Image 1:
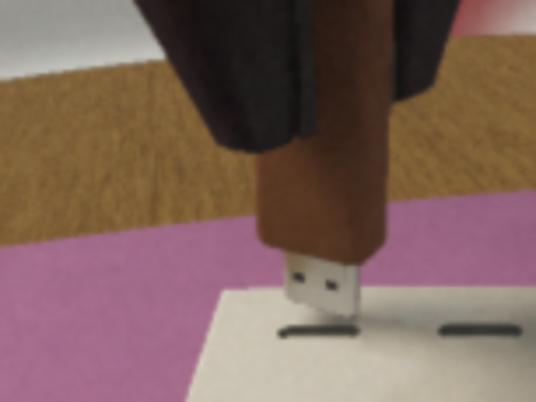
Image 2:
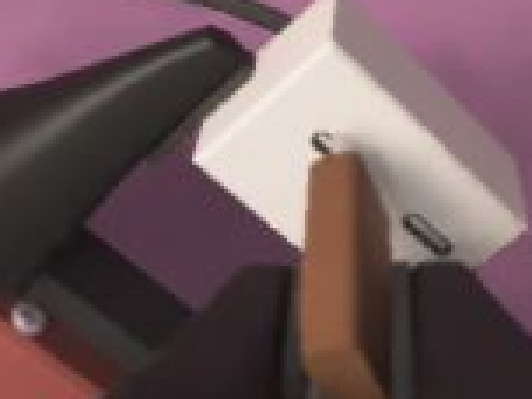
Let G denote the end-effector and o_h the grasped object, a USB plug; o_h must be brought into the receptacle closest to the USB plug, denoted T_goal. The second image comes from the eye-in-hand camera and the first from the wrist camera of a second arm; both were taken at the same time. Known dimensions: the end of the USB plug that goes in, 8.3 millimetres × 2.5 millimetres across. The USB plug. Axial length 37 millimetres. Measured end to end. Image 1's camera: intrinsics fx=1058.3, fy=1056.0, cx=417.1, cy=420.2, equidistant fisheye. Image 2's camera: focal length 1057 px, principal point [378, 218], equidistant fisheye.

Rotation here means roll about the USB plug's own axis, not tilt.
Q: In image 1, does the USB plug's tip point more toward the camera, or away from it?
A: Away
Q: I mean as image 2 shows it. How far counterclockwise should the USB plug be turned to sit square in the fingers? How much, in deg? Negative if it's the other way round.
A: -18
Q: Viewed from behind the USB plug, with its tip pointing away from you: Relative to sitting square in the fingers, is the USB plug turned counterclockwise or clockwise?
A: Counterclockwise
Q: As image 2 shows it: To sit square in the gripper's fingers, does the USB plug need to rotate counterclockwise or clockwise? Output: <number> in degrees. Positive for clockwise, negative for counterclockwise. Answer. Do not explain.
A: 18
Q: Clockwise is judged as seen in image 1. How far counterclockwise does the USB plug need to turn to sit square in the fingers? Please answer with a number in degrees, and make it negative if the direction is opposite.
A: -18
